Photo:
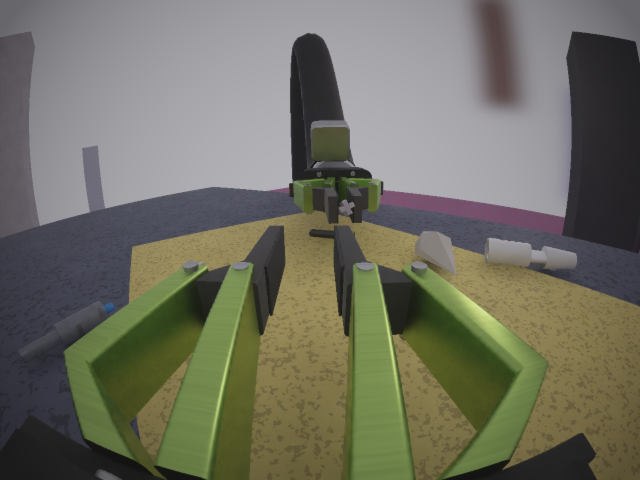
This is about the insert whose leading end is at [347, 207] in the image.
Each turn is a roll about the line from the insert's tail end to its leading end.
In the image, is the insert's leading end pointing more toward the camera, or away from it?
toward
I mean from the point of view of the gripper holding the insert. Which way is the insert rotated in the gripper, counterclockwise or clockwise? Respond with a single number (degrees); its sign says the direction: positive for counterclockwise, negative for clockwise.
-24
